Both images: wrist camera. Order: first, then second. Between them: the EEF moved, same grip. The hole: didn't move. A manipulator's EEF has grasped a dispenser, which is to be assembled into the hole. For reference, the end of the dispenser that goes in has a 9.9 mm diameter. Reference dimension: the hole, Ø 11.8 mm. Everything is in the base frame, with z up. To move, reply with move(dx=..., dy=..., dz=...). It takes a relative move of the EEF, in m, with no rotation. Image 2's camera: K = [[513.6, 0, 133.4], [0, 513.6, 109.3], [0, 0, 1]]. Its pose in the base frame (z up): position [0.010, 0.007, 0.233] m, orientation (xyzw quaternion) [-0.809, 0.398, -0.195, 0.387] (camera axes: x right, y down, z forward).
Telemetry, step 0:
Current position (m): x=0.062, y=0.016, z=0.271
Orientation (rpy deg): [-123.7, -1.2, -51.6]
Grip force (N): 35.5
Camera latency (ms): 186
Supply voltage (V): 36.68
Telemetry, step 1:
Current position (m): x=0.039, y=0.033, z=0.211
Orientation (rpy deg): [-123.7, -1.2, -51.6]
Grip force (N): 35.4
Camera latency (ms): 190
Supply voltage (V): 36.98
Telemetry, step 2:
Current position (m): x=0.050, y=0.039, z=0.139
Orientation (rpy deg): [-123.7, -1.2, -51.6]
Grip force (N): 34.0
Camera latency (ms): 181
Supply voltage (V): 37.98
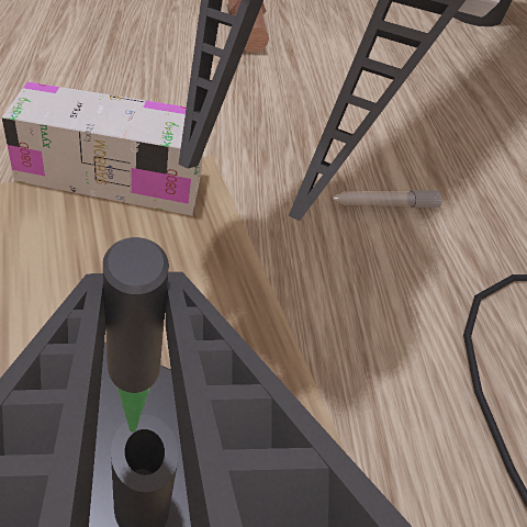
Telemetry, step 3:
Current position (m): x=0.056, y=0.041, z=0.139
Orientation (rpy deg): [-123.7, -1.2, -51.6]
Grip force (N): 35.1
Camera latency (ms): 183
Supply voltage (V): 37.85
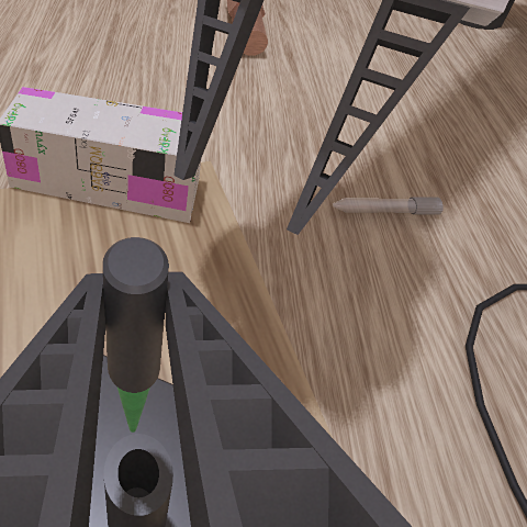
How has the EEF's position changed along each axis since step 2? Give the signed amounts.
x=0.006, y=0.002, z=0.000
